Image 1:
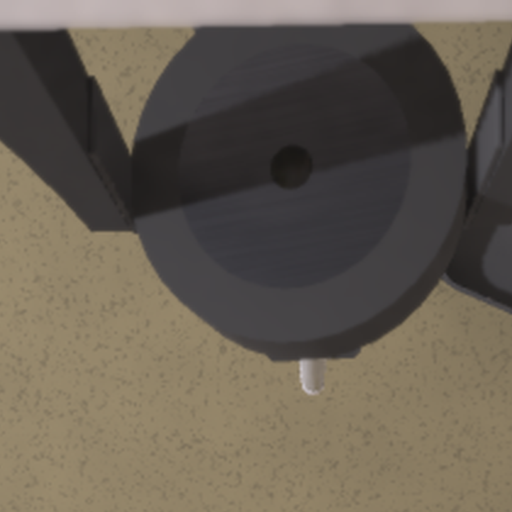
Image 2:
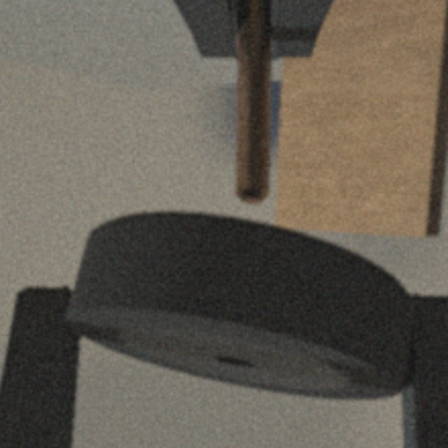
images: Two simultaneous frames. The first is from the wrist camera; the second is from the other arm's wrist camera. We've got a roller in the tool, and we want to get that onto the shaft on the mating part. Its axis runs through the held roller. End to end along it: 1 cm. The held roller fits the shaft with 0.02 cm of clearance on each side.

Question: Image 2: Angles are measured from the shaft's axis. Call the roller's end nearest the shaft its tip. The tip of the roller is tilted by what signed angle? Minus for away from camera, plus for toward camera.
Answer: -5.7°
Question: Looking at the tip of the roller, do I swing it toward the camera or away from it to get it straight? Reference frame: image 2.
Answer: Toward
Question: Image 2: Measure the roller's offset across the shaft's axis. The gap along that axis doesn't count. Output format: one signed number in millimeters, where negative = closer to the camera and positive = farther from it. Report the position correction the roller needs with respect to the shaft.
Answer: 6.0
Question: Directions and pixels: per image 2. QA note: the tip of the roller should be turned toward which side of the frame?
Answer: Left
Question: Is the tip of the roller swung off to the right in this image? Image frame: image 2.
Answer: Yes.
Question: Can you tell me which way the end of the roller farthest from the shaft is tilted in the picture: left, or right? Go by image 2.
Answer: Left
